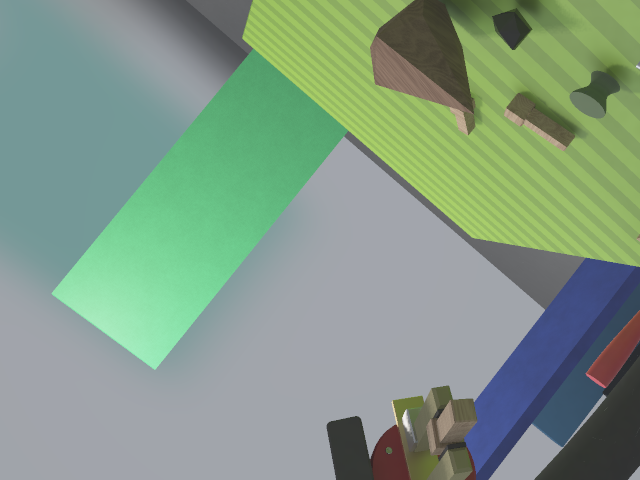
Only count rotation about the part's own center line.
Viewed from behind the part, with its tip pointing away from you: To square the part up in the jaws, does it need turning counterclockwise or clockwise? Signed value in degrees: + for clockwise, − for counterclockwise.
5
